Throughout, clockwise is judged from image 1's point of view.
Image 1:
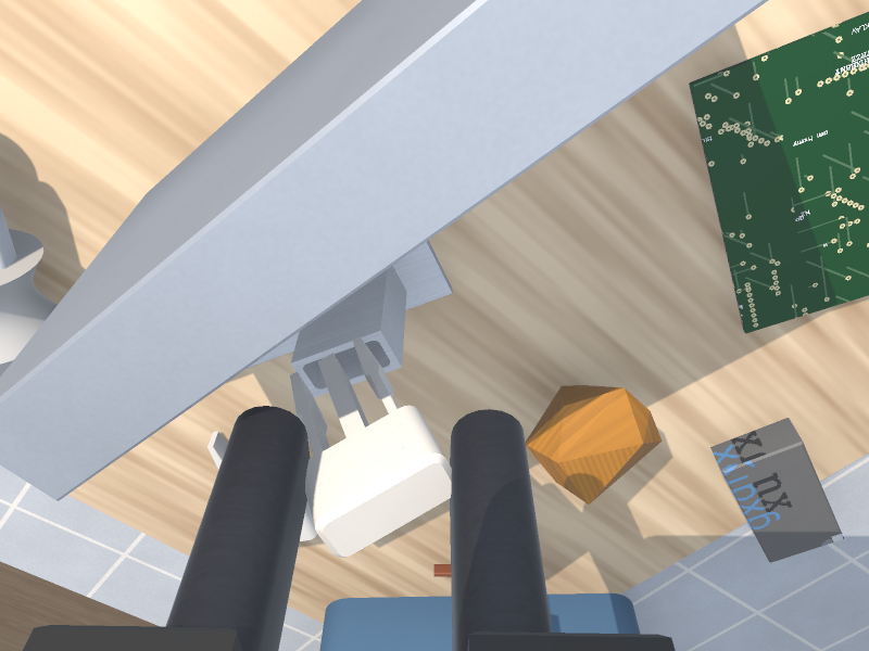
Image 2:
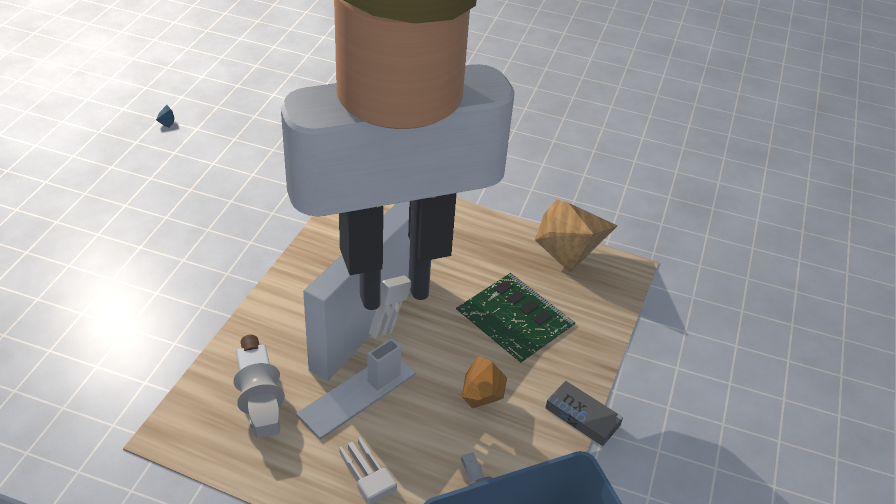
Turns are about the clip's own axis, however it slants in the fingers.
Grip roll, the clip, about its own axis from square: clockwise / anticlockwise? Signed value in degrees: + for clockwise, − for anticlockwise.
-24.7
